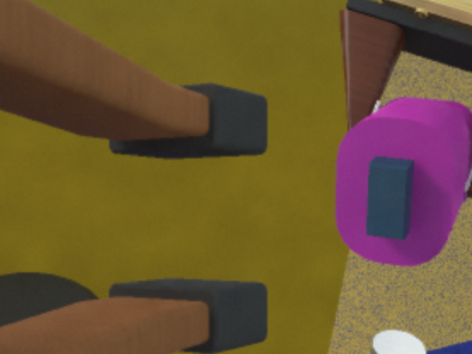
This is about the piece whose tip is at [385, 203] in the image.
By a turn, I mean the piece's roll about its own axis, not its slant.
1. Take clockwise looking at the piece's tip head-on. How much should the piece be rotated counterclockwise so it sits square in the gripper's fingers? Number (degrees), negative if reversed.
-13

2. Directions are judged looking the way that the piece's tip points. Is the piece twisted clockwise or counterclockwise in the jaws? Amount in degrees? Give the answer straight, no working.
clockwise, 13°
